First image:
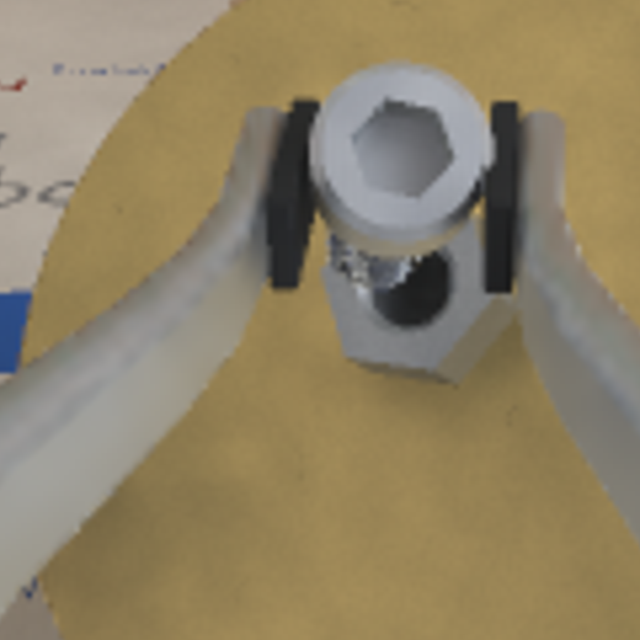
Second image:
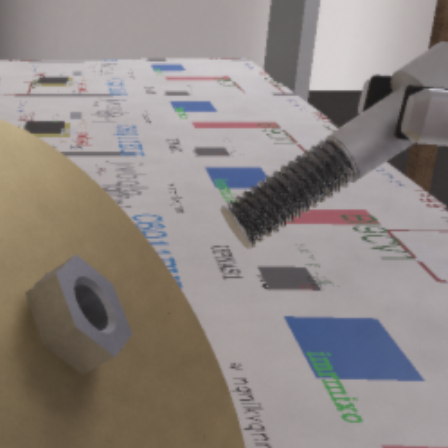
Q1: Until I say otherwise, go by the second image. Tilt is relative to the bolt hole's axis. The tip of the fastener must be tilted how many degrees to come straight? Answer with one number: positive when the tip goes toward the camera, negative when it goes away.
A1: -26°

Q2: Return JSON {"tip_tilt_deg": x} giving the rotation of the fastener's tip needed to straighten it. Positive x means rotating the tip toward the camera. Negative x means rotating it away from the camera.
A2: {"tip_tilt_deg": -26}

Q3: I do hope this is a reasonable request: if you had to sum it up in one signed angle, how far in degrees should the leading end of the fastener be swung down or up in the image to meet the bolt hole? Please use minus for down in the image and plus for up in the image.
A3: +2°

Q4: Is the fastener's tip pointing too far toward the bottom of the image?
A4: Yes

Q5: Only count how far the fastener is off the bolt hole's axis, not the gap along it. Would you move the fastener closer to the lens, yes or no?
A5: Yes
